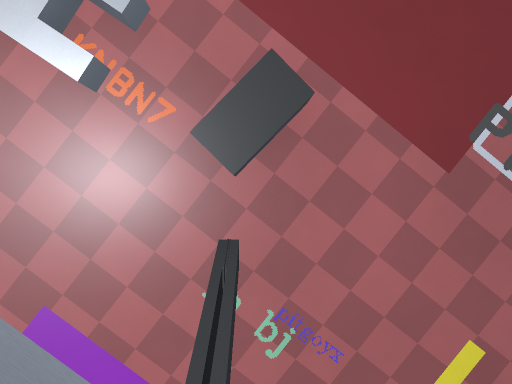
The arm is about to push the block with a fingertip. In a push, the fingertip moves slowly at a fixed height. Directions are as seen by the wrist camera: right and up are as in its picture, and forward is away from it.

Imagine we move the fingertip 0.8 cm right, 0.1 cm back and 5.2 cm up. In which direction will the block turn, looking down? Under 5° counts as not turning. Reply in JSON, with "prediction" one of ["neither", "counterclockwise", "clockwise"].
{"prediction": "clockwise"}

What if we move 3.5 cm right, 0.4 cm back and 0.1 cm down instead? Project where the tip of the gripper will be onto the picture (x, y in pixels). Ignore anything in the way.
(299, 257)

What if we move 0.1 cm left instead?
(226, 252)
